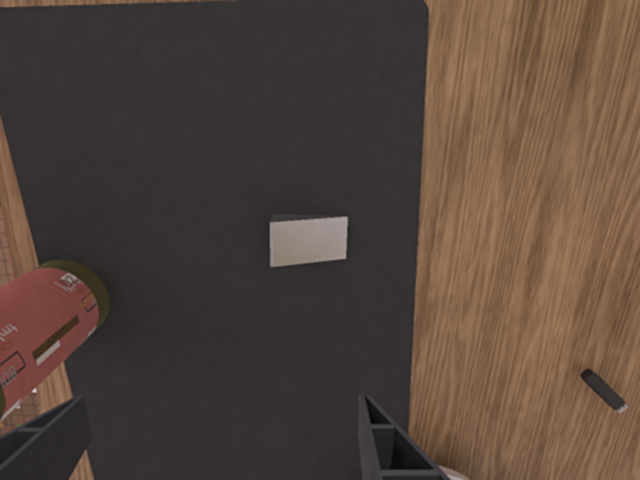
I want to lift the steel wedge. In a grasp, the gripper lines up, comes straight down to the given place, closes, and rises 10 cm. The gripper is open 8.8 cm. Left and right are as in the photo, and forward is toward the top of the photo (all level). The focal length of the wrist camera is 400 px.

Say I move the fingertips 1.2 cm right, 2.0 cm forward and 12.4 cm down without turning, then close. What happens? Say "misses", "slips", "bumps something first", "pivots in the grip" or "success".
misses

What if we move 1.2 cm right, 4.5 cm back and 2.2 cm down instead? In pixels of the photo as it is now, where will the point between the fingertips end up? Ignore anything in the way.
(272, 466)

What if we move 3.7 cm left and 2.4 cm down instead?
(139, 371)

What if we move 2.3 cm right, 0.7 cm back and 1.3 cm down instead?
(295, 405)

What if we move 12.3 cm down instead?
(268, 272)
